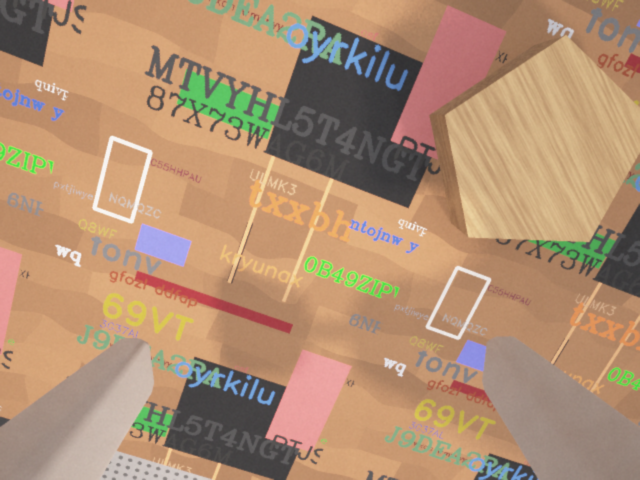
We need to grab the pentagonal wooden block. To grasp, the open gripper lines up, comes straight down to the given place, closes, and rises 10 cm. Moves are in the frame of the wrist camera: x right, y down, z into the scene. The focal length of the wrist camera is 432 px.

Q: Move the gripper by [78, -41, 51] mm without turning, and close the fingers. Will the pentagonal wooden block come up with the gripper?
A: Yes.
